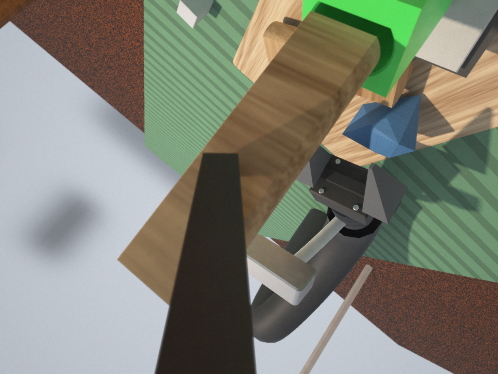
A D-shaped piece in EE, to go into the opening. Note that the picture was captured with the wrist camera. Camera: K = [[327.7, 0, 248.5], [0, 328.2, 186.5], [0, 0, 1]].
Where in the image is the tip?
(340, 42)
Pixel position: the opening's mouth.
(348, 39)
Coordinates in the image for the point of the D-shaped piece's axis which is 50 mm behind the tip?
(271, 135)
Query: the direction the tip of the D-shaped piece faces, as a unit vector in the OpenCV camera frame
[0.58, -0.80, 0.16]
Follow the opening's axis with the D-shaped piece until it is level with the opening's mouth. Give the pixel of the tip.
(343, 37)
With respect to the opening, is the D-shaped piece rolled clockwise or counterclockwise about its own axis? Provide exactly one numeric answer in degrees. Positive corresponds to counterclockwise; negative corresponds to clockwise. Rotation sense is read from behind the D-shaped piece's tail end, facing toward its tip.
0
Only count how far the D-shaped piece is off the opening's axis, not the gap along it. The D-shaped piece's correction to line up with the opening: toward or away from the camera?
Toward
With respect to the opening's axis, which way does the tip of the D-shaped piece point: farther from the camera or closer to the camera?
Closer
